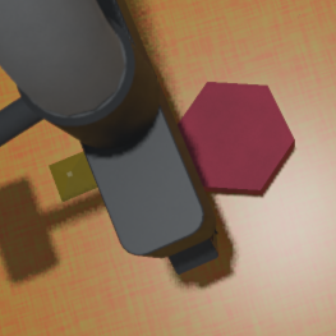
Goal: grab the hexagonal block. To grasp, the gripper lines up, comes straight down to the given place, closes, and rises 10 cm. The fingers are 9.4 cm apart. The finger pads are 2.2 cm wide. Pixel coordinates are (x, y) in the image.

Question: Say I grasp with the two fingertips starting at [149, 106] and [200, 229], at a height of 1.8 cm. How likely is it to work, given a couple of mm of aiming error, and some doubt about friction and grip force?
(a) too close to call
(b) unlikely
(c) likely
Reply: b
